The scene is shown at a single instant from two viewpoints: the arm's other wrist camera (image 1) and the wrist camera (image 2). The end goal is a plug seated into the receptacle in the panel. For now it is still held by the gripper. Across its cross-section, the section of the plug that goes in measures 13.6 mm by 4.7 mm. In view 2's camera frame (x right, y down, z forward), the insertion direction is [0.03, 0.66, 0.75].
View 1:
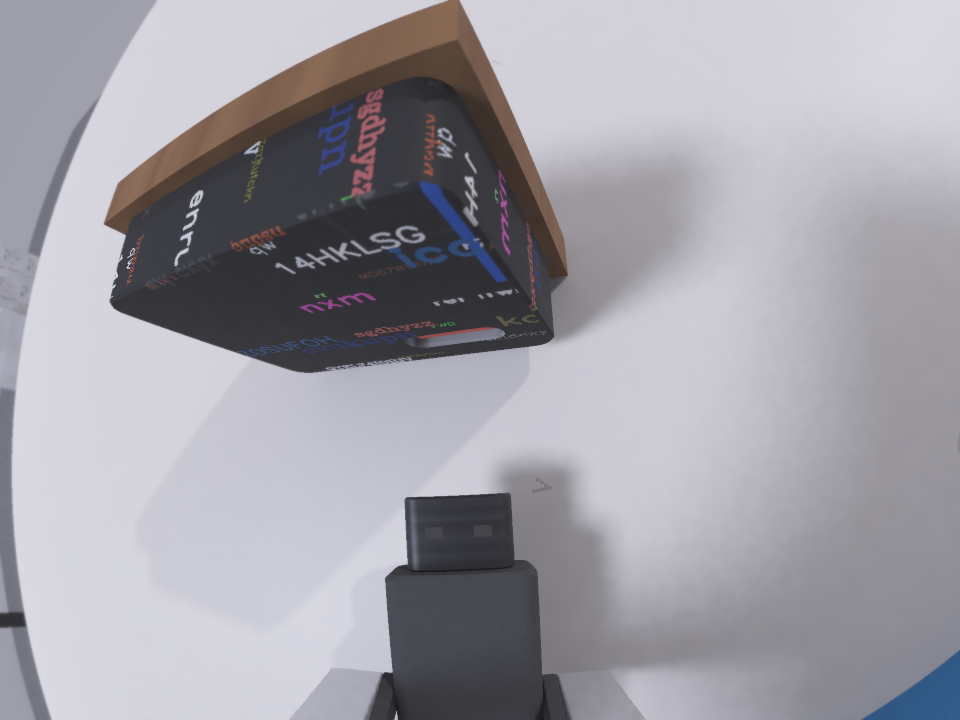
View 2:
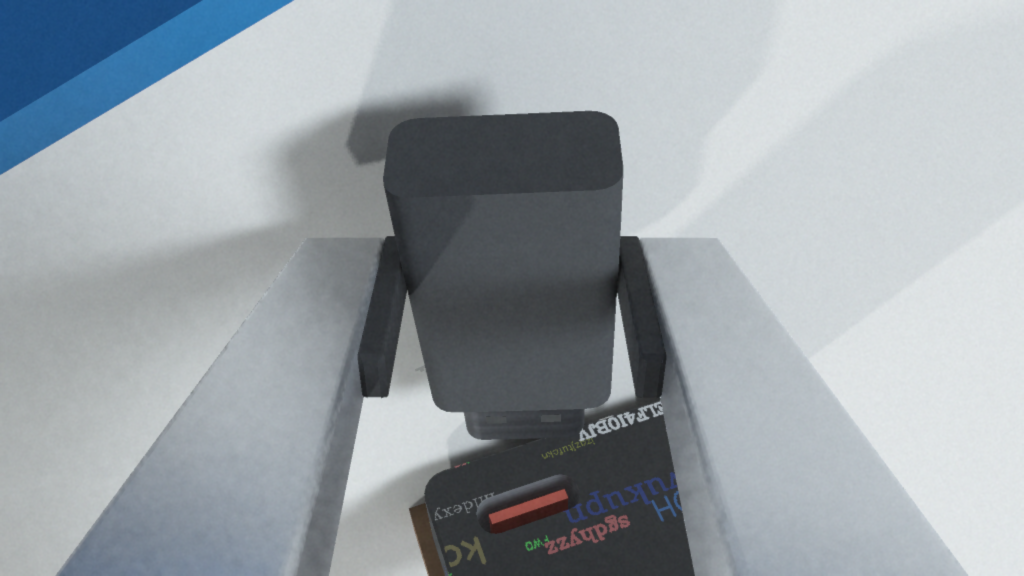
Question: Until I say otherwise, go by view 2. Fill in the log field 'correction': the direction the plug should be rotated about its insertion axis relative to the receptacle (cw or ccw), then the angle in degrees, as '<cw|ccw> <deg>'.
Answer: ccw 20
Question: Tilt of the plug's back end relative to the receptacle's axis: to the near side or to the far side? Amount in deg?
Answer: Near side, 2°
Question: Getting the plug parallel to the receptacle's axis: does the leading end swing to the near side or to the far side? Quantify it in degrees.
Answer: Near side, 2°
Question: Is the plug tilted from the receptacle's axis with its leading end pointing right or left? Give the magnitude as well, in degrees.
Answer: Right, 2°
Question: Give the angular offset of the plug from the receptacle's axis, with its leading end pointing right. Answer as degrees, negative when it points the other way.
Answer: 2
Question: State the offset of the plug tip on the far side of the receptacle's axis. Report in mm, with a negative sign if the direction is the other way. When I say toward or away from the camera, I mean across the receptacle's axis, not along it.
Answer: -0.7
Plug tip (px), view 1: (457, 495)
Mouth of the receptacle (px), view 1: (453, 338)
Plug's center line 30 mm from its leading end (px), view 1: (470, 707)
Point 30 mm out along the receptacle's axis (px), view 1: (458, 561)
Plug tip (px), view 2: (525, 421)
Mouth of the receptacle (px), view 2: (528, 503)
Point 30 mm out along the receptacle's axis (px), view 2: (525, 372)
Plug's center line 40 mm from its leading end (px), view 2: (503, 162)
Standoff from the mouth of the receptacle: 21.2 mm
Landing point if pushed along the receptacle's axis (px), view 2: (527, 508)
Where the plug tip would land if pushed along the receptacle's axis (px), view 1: (454, 336)
